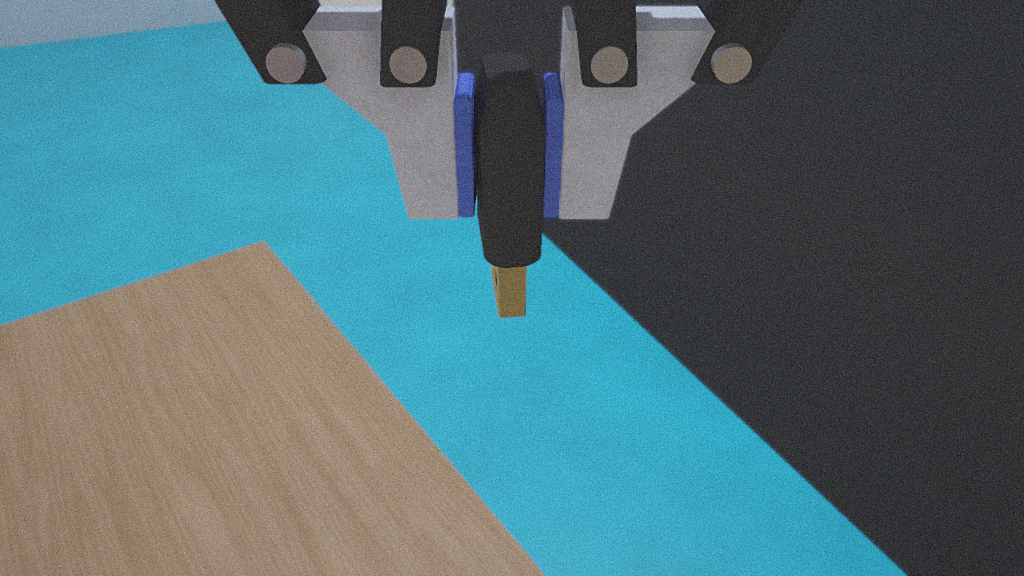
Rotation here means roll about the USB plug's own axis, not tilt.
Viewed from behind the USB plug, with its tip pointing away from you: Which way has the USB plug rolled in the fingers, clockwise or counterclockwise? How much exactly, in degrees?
counterclockwise, 7°
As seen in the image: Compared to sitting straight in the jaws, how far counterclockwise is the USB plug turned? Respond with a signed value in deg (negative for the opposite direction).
+7
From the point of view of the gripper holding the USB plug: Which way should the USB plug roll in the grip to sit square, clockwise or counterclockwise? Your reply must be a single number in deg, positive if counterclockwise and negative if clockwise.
-7
